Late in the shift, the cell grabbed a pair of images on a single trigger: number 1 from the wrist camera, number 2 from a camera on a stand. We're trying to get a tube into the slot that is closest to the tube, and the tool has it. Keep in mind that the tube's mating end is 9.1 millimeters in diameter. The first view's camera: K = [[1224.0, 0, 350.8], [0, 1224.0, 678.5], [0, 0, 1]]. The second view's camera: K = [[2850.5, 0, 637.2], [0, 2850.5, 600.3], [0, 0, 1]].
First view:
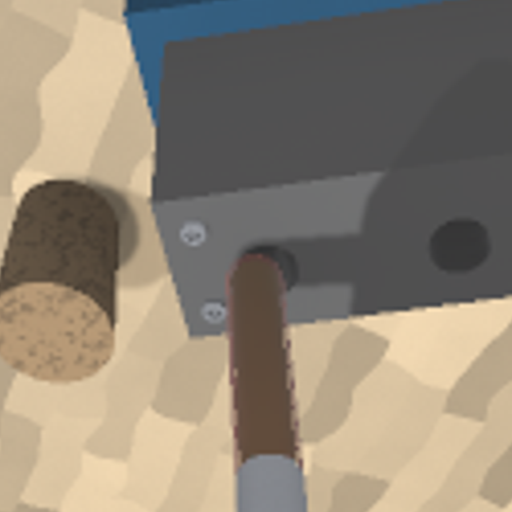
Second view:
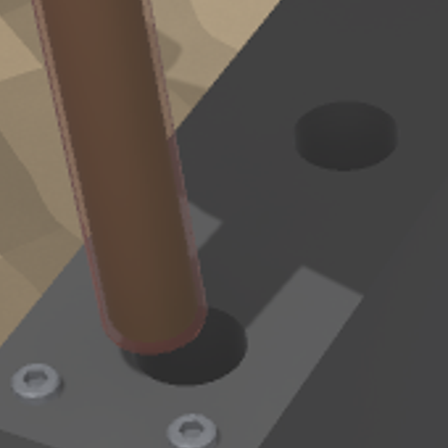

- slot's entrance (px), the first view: (268, 272)
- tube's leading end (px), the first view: (254, 277)
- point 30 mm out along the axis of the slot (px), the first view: (268, 400)
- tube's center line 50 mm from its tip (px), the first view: (269, 480)
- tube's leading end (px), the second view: (156, 324)
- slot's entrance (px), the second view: (189, 345)
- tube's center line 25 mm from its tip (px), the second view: (106, 77)
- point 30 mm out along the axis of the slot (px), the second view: (156, 73)
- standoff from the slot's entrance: 3.4 mm
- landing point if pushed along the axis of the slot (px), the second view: (160, 353)
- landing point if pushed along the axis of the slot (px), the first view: (254, 263)

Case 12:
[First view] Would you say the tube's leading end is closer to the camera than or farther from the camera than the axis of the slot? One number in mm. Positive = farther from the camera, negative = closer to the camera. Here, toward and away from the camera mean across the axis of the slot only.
-1.5

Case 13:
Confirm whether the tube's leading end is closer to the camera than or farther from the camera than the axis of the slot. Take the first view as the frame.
closer

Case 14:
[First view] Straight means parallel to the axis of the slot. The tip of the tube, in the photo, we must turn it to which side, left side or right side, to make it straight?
right

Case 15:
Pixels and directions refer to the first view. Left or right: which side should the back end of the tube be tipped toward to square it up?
Left

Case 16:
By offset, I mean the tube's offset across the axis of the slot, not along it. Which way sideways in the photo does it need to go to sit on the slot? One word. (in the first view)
right

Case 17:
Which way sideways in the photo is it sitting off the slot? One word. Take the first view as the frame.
left

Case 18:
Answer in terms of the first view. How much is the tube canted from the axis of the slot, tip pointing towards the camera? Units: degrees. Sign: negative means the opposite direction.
-7

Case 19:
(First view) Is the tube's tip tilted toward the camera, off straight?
No.
